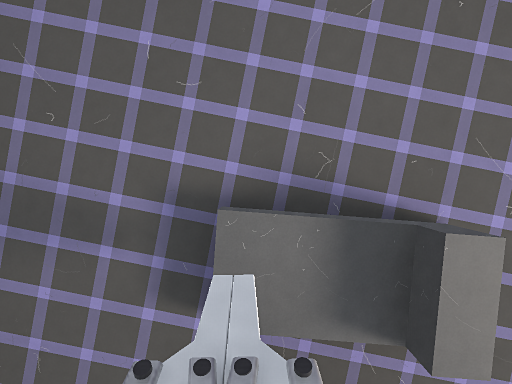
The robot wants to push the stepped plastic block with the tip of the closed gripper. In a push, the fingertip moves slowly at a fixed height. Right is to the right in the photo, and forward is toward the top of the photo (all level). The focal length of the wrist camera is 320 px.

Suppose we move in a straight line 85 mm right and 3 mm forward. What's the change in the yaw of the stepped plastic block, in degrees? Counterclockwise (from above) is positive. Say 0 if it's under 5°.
0

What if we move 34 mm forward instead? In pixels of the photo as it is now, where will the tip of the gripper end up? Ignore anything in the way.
(233, 195)
